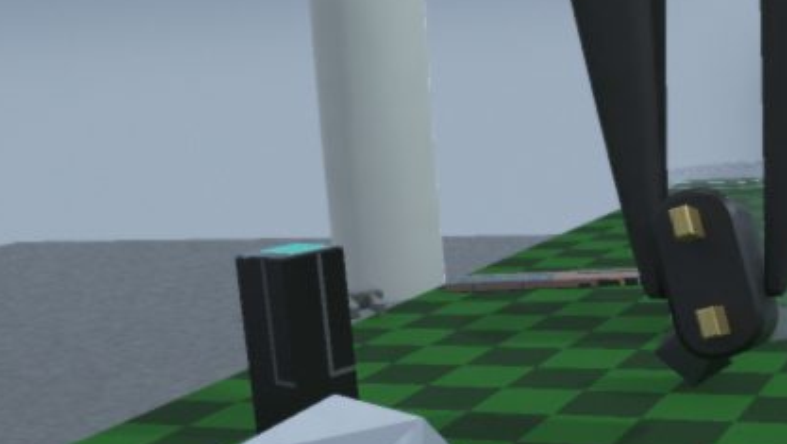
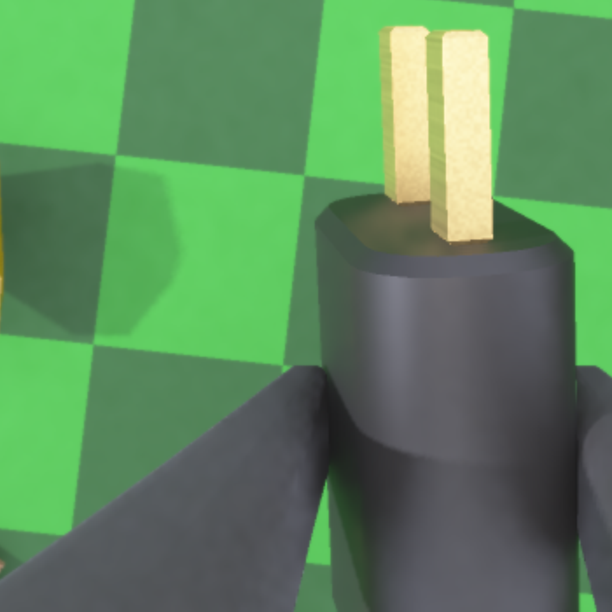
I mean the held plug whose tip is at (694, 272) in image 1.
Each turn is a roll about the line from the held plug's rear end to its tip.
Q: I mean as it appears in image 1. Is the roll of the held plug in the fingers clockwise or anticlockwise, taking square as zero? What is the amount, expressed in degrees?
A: Anticlockwise, 14 degrees
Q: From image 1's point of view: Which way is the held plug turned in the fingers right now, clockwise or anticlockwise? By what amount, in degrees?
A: Anticlockwise, 14 degrees
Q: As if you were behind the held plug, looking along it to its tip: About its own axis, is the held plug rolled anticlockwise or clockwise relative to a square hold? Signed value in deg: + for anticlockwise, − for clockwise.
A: -14
